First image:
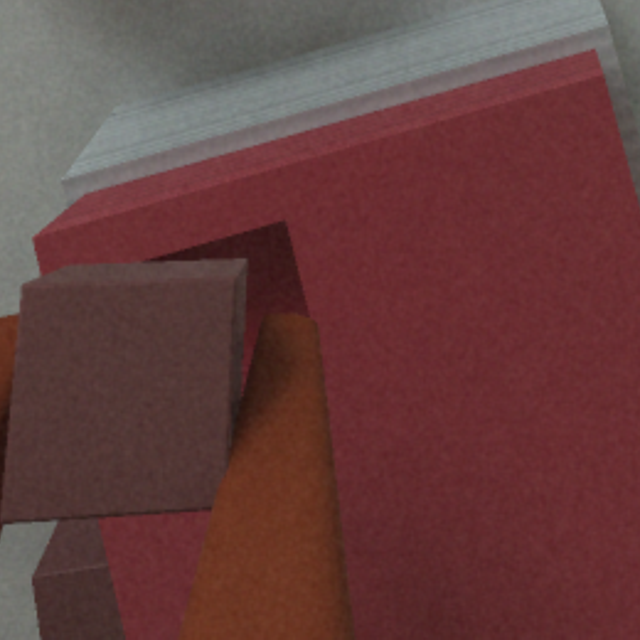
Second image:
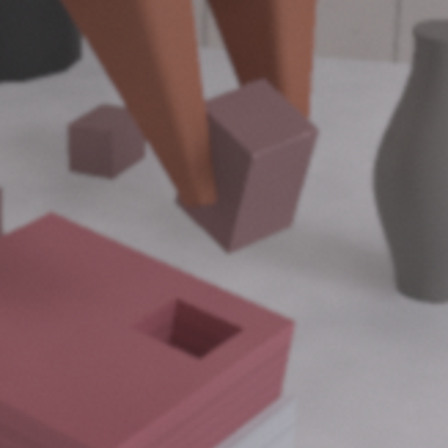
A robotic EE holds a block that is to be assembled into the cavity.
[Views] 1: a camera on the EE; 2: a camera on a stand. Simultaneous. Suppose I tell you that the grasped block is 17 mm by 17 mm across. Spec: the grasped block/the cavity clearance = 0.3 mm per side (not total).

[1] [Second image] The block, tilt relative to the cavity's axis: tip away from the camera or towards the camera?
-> Away
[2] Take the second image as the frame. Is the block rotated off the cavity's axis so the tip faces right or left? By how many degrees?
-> Left, 3°
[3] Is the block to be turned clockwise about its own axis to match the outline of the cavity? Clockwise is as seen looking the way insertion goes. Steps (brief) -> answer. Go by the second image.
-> Across its tip, its midline runs from (206, 189) to (259, 241)
Matched to the cavity, that would run from (199, 194) to (267, 236)
So it's rolled about 15° clockwise
Answer: No
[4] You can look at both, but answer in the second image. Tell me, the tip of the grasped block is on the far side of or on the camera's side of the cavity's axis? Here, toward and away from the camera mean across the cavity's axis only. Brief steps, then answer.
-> The second image: tip at (233, 215), cavity at (187, 328)
The first image: tip at (153, 356), cavity at (231, 315)
Let g be the gap along the axis, d the offset away from the second image's camera, and s the offset to the right in the second image
s ≈ 5.4 mm
In the second image it looks 23.7 mm out along the axis: 0.87 g + 0.5 d = 23.7
In the first image it looks 6.5 mm out along the axis: 0.36 g + 0.9 d - 0.24 s = 6.5
Solving: g = 28.9 mm, d = -2.9 mm
Answer: Camera's side
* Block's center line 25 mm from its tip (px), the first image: (124, 394)
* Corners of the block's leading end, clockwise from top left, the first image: (69, 264), (247, 258), (239, 449), (53, 460)
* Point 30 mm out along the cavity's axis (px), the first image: (166, 424)
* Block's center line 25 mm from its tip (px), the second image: (257, 119)
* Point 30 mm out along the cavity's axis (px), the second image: (208, 200)
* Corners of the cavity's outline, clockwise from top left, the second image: (129, 327), (176, 297), (244, 329), (199, 359)
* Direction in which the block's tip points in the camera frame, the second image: [-0.20, 0.68, 0.71]
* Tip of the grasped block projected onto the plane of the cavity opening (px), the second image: (212, 339)
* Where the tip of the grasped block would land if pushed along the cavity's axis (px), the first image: (218, 263)
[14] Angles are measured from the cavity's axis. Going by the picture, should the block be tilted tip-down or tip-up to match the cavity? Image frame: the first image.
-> tip-up
